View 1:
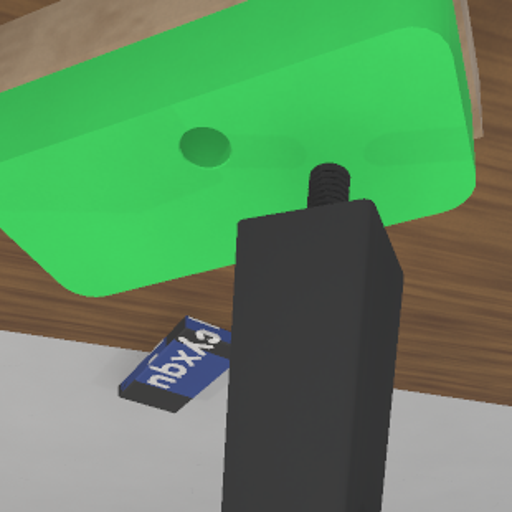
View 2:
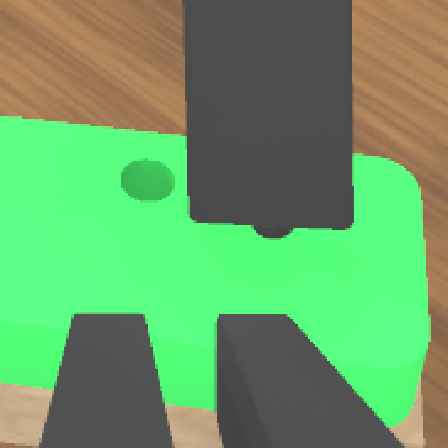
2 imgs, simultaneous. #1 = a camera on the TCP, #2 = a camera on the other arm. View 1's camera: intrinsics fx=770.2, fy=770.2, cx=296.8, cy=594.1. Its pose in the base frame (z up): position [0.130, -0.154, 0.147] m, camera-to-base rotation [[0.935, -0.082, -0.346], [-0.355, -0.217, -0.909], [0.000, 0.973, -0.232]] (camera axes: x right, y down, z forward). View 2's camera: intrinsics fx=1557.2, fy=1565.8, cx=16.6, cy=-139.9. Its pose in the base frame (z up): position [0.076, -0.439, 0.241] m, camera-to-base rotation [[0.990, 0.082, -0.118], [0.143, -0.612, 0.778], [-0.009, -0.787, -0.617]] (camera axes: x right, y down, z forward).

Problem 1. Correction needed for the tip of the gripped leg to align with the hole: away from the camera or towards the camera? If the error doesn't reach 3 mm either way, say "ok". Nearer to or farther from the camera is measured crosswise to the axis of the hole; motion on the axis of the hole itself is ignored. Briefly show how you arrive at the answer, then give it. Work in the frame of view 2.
View 2: tip at (273, 220), hole at (147, 179)
View 1: tip at (330, 176), hole at (205, 148)
Let g be the gap along the axis, d the offset away from view 2's camera, and s the offset to the right in view 2
s ≈ 21.5 mm
In view 2 it looks -4.9 mm out along the axis: 0.65 g + 0.76 d - 0.05 s = -4.9
In view 1 it looks 2.2 mm out along the axis: 0.73 g - 0.61 d - 0.31 s = 2.2
Solving: g = 4.6 mm, d = -9.0 mm
=> Away
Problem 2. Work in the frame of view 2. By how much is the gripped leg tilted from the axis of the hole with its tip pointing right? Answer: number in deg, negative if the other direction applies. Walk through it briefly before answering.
Tip at (273, 220)
30 mm back along its center line: (270, 99)
If it were straight, that would be at (291, 92)
The difference has a component of 20.1 px left
At about 6.68 px/mm, that's 20.1 / 6.68 = 3.0 mm
Its tail end leans asin(3.0 / 30) = 6° that way, so its tip points right
=> +6
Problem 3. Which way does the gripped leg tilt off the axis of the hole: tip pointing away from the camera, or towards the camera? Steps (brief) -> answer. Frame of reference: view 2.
If it were straight, the gripped leg would be seen about 40° from end-on
It's seen about 37° from end-on
Its tail end leans 40 - 37 = 3° towards the camera, so its tip points away from the camera
=> Away
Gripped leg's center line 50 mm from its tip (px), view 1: (310, 431)
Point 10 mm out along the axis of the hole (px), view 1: (204, 194)
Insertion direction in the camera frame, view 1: [0.00, -0.97, 0.23]
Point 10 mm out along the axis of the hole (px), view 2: (150, 139)
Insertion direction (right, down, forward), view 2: [0.01, 0.79, 0.62]
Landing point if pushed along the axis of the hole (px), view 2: (270, 238)
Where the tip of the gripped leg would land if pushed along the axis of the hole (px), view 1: (329, 155)
